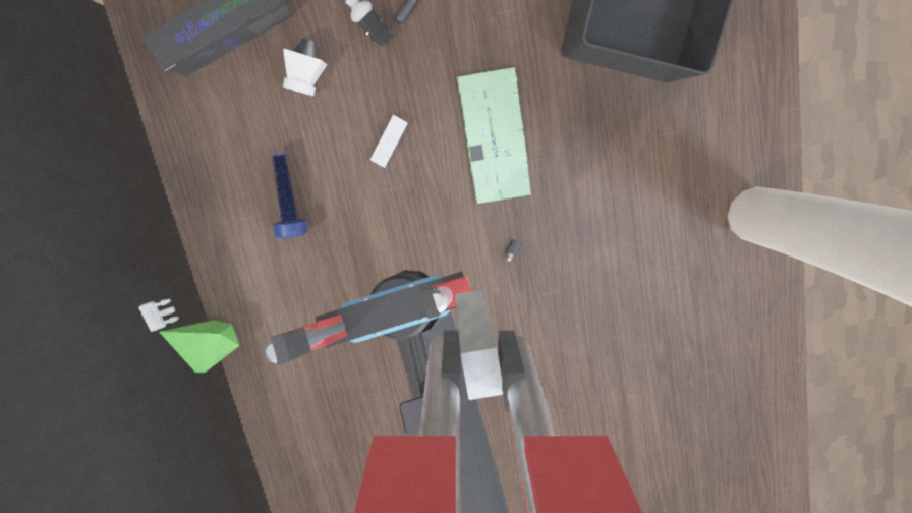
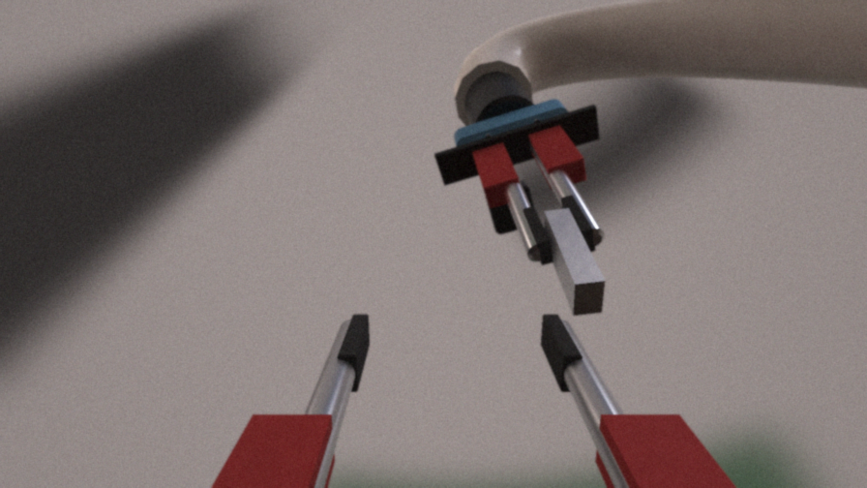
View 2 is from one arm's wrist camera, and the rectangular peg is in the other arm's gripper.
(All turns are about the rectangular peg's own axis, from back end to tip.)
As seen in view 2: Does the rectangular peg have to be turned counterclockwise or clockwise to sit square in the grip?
Counterclockwise
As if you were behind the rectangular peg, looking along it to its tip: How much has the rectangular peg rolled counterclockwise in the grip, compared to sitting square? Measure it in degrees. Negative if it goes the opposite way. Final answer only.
9.5
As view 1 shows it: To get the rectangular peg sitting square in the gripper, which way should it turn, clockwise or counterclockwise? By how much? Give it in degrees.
9.5° clockwise
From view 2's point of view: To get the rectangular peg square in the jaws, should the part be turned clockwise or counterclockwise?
Counterclockwise
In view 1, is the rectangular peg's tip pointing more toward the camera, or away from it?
Away
